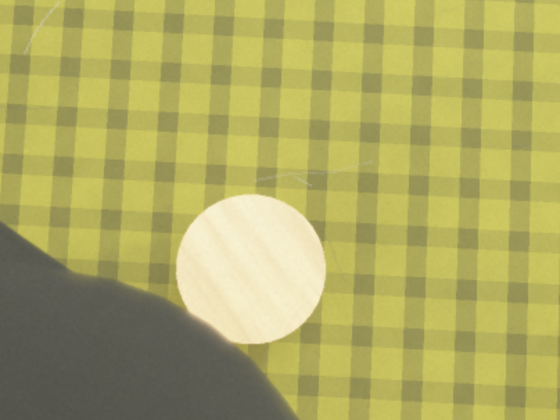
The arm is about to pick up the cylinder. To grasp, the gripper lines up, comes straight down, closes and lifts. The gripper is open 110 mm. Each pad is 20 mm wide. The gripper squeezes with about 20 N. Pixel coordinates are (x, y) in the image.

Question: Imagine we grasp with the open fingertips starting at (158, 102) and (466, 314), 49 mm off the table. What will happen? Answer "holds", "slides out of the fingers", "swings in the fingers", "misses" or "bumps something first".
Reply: slides out of the fingers
